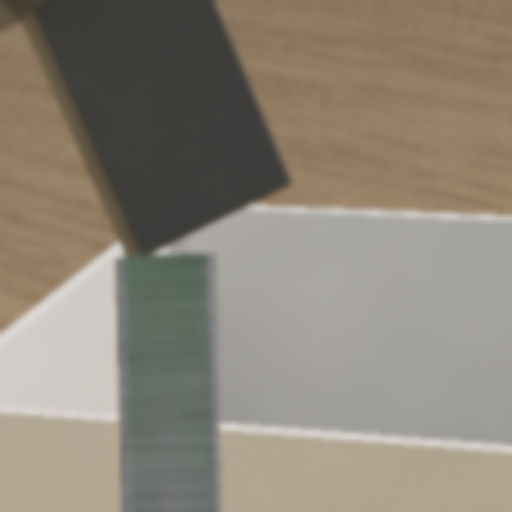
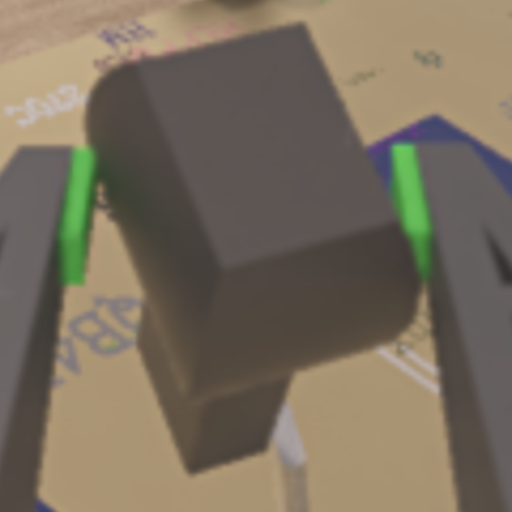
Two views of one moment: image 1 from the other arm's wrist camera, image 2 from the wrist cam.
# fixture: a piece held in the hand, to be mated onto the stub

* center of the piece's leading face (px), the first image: (209, 223)
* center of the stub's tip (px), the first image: (165, 255)
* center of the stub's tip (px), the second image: (285, 433)
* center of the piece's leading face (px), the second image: (200, 396)
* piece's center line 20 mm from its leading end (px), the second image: (227, 289)
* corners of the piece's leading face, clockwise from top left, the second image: (133, 341), (214, 317), (270, 452), (186, 478)
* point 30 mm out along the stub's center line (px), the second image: (257, 164)
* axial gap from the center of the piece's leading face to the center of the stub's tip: 3.0 mm
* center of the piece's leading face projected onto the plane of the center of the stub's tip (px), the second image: (204, 419)
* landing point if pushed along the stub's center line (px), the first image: (209, 260)

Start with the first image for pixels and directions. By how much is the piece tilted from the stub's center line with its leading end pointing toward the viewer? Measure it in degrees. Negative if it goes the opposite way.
-9

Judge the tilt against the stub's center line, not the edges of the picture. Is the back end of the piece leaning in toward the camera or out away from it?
toward

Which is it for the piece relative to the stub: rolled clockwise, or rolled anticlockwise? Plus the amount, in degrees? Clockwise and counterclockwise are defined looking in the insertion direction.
anticlockwise, 11 deg

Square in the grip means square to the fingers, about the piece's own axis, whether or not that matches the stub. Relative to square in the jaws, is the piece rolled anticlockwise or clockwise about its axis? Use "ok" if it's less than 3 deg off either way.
anticlockwise

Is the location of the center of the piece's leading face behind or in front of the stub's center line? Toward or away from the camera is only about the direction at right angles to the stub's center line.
behind

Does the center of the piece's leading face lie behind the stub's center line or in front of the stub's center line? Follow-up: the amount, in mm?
behind, 6.8 mm

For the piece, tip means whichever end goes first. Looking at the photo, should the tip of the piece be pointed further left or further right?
It should be pointed further left.

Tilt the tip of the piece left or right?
Left
